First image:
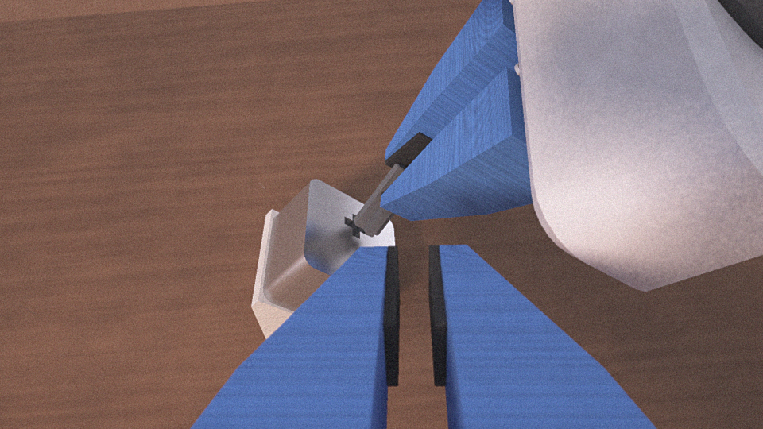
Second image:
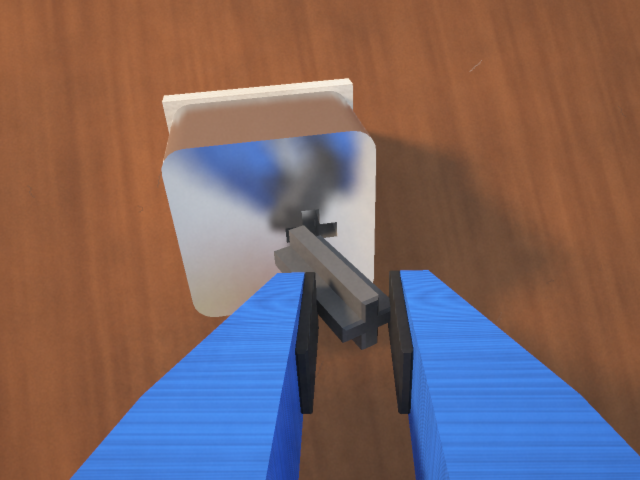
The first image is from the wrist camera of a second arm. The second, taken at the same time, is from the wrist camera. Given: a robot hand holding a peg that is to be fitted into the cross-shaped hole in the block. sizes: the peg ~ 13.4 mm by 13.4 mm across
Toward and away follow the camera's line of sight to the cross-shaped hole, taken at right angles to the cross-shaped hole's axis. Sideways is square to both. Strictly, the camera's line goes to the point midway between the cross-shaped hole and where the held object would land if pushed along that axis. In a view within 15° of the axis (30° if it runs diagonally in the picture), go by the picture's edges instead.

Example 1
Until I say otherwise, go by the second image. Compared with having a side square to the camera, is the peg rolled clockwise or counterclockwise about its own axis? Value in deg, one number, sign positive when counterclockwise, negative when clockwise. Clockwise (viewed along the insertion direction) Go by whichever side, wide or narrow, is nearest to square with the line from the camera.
-32
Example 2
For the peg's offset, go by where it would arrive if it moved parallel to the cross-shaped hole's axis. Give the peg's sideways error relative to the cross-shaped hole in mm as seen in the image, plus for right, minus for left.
-4.8 mm
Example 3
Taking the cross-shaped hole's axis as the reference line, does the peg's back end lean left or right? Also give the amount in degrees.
20 degrees right
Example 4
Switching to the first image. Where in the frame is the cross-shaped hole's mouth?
(356, 226)
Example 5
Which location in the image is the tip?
(365, 228)
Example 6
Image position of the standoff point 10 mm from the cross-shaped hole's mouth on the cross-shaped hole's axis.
(369, 214)
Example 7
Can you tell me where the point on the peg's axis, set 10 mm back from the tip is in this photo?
(377, 212)
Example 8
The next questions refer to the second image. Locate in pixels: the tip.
(297, 248)
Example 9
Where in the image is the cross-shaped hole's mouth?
(311, 232)
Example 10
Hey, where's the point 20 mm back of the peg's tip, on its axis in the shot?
(337, 290)
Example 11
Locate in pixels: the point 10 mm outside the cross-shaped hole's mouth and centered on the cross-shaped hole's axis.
(317, 253)
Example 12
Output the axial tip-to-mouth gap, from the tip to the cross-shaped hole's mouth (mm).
5.3
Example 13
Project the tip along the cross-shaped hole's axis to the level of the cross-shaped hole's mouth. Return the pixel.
(294, 237)
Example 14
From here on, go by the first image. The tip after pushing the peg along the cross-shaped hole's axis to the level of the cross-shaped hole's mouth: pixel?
(357, 234)
